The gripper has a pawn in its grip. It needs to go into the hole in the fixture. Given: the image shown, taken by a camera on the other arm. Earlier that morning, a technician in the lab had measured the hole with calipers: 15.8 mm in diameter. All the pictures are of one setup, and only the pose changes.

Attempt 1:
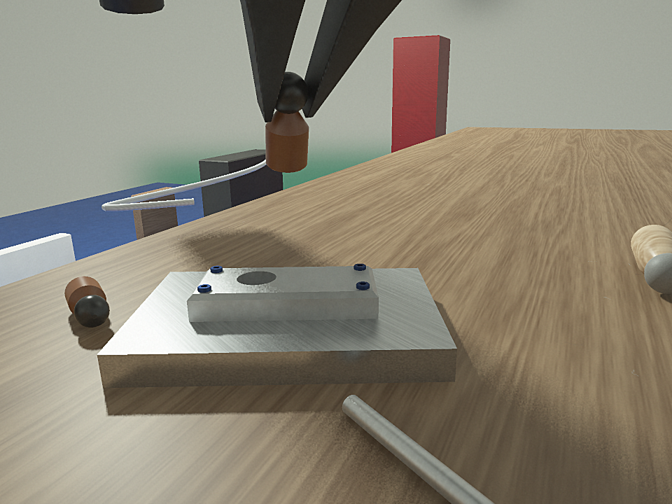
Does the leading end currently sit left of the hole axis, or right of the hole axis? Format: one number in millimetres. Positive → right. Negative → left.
14
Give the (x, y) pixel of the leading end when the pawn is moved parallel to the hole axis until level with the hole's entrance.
(291, 280)

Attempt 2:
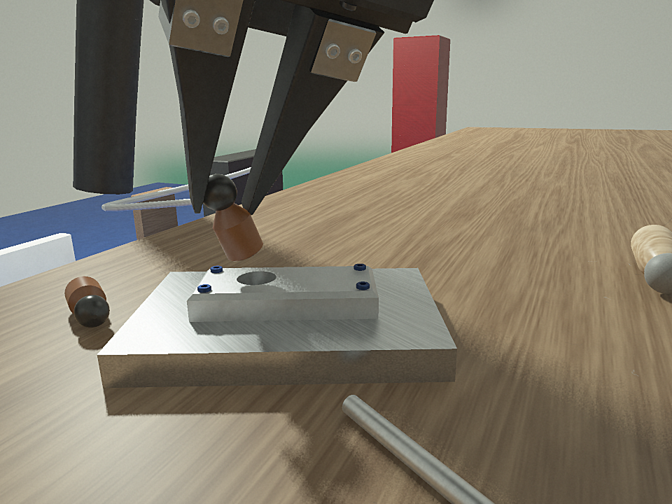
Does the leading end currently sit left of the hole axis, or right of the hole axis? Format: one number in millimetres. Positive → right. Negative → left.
-4
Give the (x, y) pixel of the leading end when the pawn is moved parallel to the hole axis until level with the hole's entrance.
(247, 277)

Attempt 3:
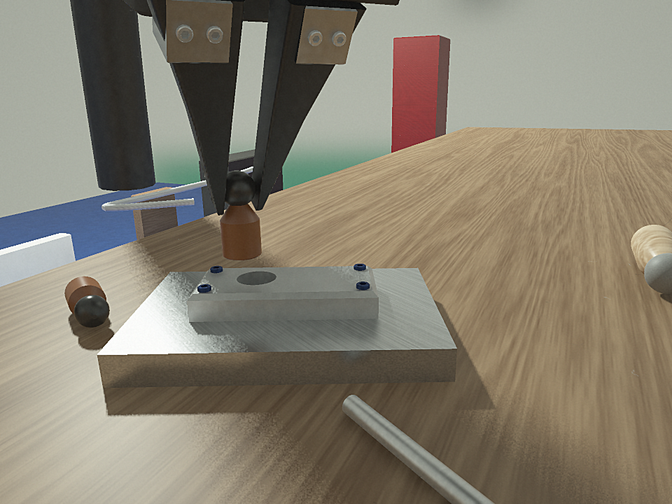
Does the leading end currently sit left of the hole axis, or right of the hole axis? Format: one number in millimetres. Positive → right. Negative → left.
-5
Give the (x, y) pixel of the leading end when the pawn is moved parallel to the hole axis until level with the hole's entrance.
(244, 279)

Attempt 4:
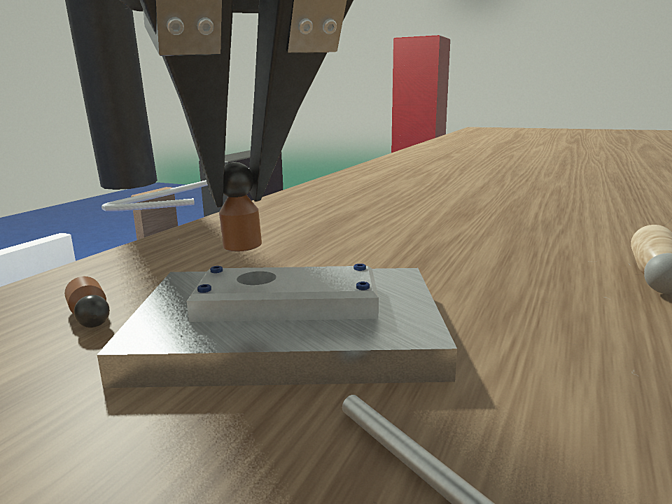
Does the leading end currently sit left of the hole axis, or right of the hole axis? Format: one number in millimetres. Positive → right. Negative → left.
-5
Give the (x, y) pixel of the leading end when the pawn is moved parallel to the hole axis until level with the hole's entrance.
(245, 276)

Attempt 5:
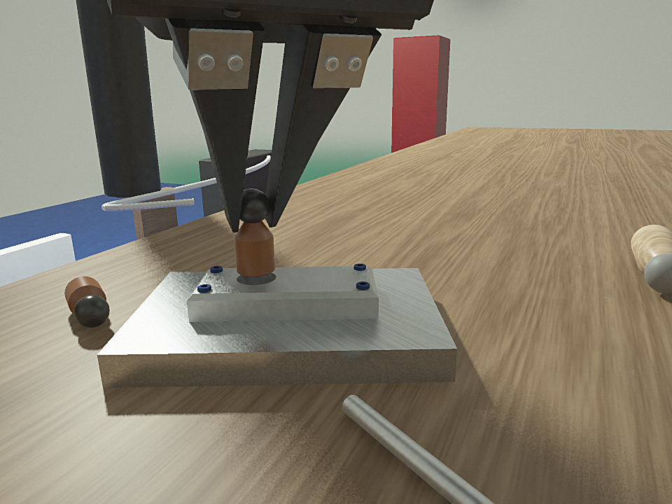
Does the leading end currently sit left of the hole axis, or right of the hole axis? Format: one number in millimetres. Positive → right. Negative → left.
0
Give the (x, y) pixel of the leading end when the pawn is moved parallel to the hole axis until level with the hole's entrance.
(256, 277)

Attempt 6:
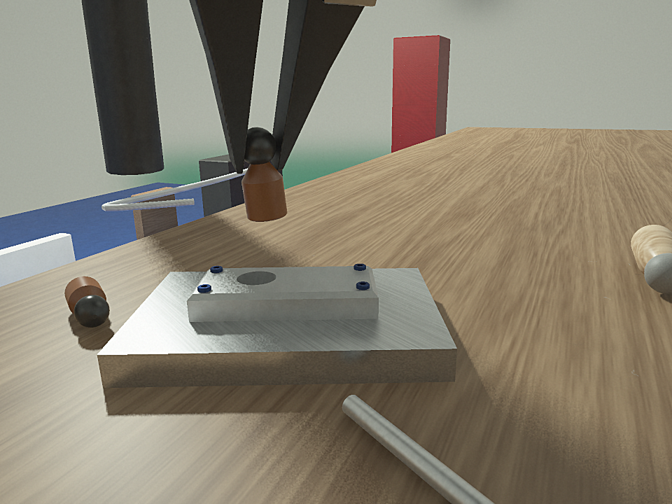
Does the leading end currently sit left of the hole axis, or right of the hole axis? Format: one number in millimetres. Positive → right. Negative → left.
6
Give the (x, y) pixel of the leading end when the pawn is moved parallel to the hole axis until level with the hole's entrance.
(271, 281)

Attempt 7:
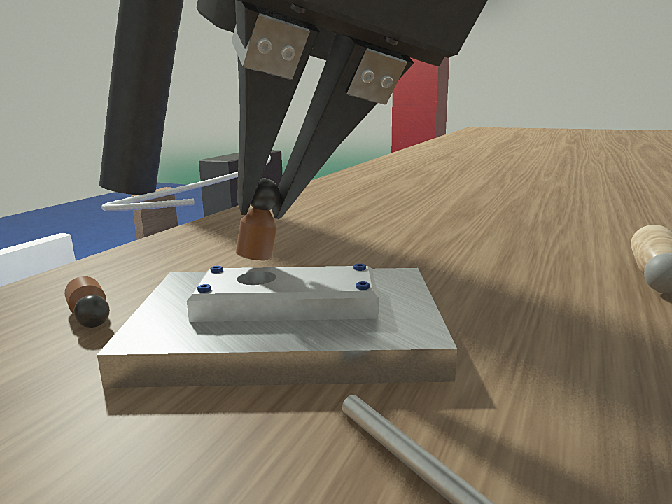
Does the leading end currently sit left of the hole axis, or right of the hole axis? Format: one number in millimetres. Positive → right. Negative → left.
-1
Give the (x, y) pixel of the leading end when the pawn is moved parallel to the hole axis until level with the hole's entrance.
(254, 267)

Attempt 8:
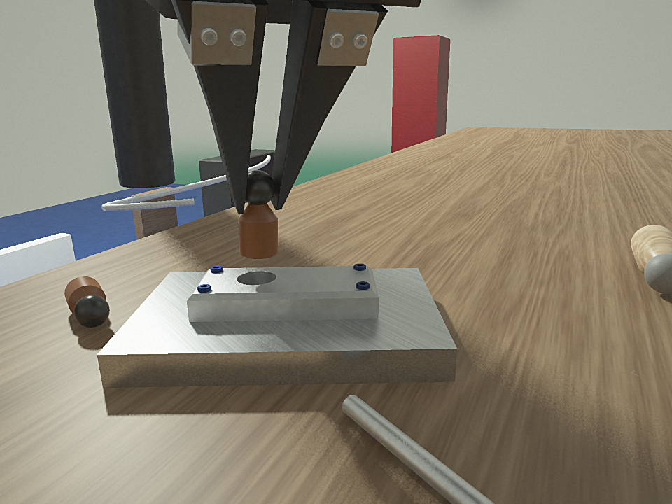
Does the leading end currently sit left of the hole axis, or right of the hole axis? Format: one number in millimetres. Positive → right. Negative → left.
2
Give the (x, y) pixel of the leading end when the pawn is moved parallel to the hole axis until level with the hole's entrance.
(260, 276)
